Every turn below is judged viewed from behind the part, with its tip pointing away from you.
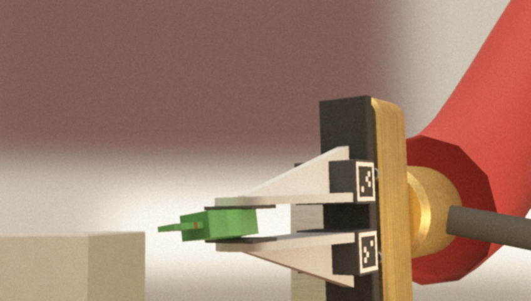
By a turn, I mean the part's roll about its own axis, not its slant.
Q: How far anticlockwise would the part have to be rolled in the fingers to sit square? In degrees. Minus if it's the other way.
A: +7
